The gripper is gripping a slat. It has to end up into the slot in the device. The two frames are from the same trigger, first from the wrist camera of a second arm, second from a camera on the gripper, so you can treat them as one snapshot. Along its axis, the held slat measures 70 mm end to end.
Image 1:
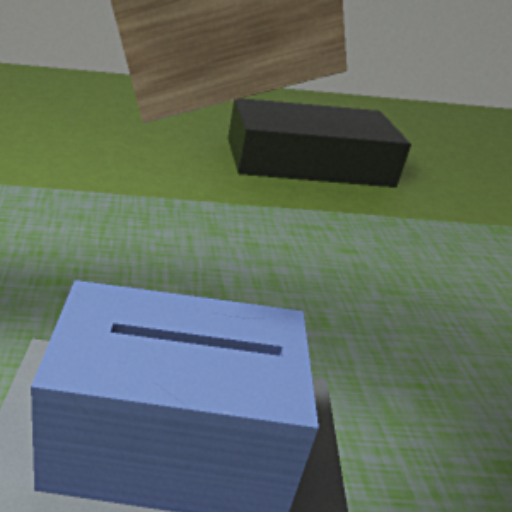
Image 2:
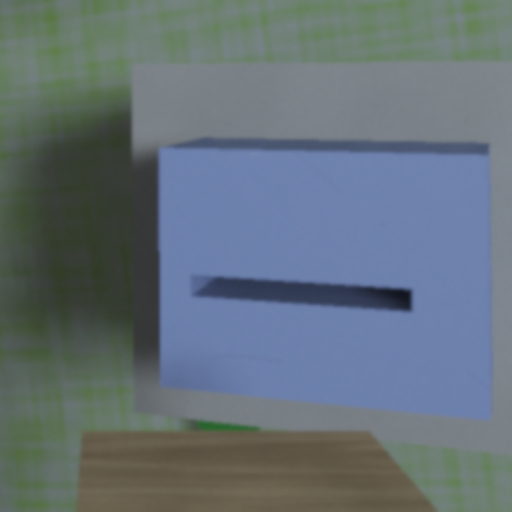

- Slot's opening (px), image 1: [196, 339]
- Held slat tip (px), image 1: [240, 95]
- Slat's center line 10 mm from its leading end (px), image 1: [231, 40]
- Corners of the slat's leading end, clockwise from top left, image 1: [144, 117], [345, 66], [347, 71], [143, 123]
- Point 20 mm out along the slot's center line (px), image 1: [209, 261]
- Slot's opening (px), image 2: [297, 292]
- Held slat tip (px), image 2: [225, 443]
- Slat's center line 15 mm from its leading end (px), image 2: [239, 478]
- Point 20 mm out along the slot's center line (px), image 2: [275, 317]
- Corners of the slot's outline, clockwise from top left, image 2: [190, 274], [412, 288], [412, 312], [190, 296]
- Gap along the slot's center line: 50.4 mm
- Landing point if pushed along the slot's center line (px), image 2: [292, 351]
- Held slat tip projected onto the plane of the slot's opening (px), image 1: [203, 316]
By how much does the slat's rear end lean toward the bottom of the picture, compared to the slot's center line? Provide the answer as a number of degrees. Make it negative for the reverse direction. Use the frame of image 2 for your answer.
-3
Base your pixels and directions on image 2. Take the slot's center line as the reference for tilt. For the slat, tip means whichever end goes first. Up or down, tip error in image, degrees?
Down 3°
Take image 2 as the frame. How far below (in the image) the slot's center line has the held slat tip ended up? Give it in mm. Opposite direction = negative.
10.7
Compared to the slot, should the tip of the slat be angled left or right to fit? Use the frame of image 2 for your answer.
Right.
